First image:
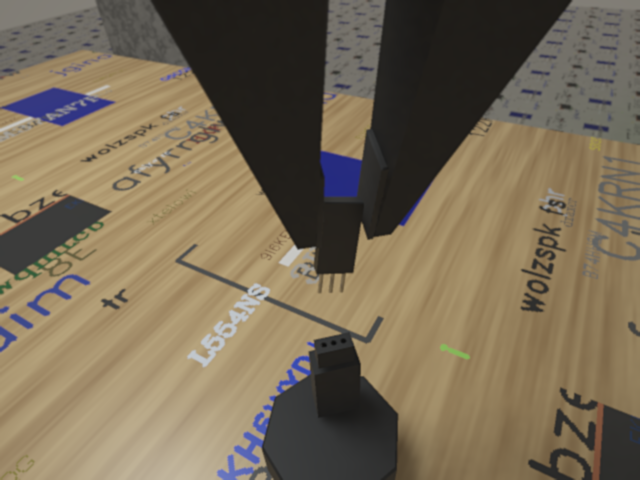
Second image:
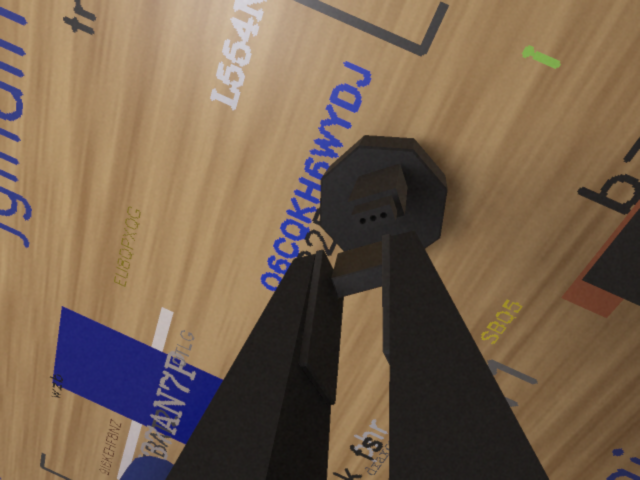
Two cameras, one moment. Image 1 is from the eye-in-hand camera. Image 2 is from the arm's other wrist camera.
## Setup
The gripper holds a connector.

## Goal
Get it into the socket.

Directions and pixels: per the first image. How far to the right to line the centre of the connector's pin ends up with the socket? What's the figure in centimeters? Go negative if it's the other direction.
0.05
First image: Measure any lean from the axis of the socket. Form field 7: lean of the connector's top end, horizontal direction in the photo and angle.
Right, 8°
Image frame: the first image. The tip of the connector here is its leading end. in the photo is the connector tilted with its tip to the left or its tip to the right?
left
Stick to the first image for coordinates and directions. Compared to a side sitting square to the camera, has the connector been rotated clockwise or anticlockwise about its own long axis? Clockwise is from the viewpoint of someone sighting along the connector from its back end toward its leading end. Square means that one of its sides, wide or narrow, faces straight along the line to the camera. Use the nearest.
Anticlockwise
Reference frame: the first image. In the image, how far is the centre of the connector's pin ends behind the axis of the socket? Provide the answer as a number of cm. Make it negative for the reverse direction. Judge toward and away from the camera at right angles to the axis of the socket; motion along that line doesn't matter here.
0.11
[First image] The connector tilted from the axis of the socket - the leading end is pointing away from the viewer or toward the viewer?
Toward
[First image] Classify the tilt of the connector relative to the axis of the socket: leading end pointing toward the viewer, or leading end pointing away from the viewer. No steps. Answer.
Toward
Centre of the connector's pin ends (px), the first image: (330, 291)
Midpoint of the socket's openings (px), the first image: (333, 342)
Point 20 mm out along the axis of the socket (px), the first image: (332, 304)
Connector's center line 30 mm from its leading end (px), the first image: (342, 203)
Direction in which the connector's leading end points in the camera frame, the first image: [-0.10, 0.88, 0.46]
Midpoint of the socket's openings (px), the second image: (373, 218)
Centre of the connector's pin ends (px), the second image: (361, 248)
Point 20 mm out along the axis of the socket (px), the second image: (366, 244)
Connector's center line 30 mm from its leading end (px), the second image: (361, 279)
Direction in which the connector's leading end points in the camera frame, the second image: [0.09, -0.19, 0.98]
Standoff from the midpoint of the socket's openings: 2.47 cm
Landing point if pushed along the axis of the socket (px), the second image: (371, 215)
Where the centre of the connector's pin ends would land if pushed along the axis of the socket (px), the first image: (332, 340)
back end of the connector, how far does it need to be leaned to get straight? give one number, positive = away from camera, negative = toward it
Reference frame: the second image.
+14°
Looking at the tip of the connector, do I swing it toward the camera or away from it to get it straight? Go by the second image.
Toward
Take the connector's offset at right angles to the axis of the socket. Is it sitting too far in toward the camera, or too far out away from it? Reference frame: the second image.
Too far in toward the camera
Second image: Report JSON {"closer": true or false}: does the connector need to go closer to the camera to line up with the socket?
{"closer": false}
